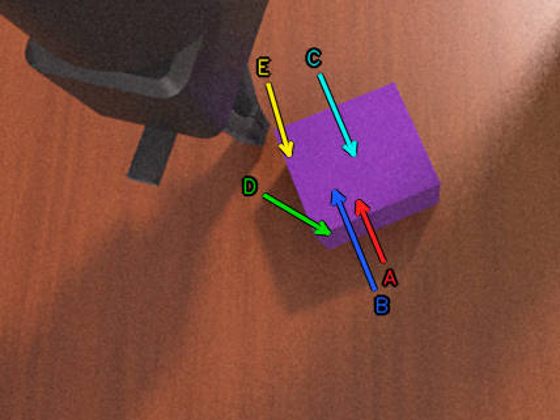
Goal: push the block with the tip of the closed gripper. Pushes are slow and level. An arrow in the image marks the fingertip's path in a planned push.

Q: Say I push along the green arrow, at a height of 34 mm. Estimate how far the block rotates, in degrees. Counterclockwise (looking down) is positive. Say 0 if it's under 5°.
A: 22
